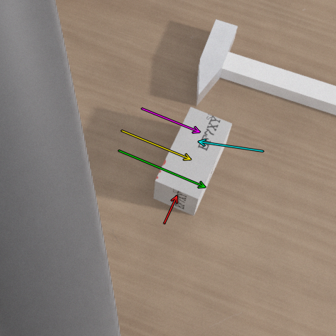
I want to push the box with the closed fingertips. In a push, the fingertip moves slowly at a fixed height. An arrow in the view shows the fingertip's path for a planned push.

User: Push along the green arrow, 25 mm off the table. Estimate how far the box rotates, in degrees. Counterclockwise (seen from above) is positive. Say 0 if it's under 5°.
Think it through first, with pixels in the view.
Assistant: The push goes from [118, 150] to [204, 186].
In the view, it goes mostly right.
The center of mass is at [192, 161].
The push's line passes below the center of mass.
Pushing right, below the center of mass, turns it counterclockwise.
Answer: 53
